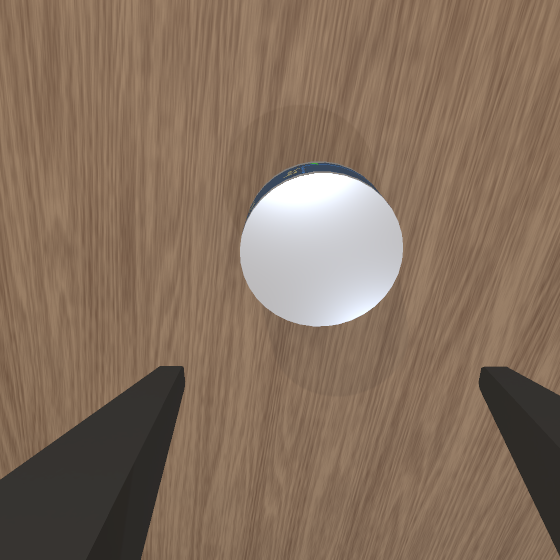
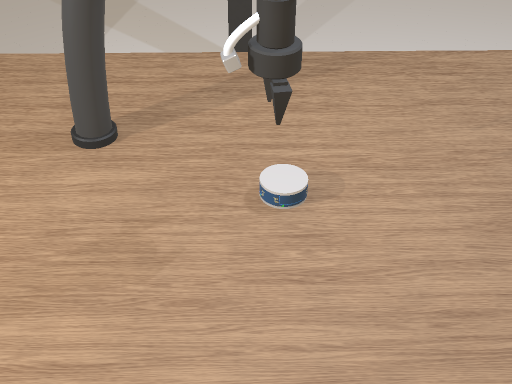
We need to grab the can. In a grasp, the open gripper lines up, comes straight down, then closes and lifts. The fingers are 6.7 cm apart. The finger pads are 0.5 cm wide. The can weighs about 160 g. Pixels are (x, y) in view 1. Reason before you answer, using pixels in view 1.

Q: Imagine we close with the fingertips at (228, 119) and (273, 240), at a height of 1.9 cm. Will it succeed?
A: Way in: a finger hits the can at (276, 248).
Answer: No.
